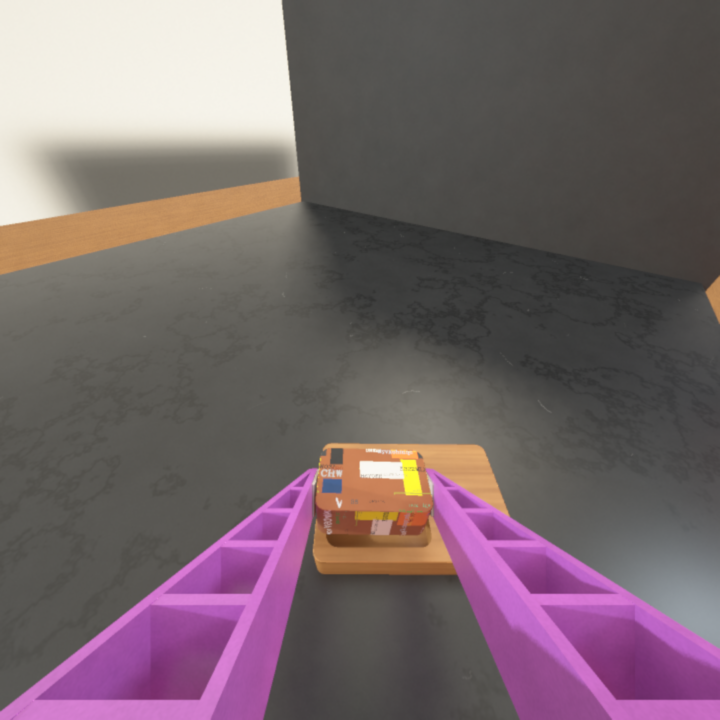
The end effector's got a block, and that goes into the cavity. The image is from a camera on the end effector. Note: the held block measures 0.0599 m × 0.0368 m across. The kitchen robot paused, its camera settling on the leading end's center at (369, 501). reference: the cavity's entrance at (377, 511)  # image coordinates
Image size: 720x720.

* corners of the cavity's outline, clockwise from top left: (329, 480), (421, 480), (433, 547), (324, 547)
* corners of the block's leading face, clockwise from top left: (322, 472), (414, 474), (426, 536), (315, 533)
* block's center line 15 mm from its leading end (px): (371, 487)
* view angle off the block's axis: 29°
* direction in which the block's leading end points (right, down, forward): [-0.05, 0.82, 0.57]
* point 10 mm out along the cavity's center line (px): (378, 504)
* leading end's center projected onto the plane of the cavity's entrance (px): (368, 510)
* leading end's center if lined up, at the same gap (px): (378, 502)
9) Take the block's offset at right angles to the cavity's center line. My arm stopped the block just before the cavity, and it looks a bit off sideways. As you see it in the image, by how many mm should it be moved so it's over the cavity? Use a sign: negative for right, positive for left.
-5.4 mm
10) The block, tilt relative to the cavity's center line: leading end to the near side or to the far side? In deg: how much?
6° to the near side
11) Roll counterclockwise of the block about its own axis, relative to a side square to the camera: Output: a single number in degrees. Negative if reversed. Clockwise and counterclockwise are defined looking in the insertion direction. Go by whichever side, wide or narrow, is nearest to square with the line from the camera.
11
